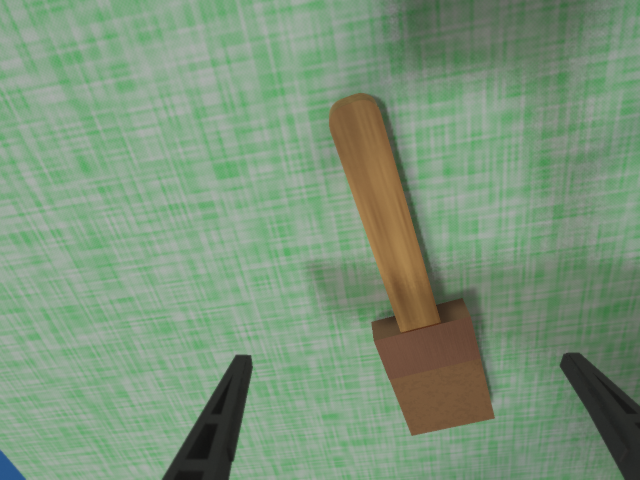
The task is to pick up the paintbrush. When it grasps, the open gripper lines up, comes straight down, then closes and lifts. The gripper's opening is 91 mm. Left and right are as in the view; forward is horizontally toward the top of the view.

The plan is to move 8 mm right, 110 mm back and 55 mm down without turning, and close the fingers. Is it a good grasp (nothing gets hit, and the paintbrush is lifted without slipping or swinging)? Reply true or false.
false
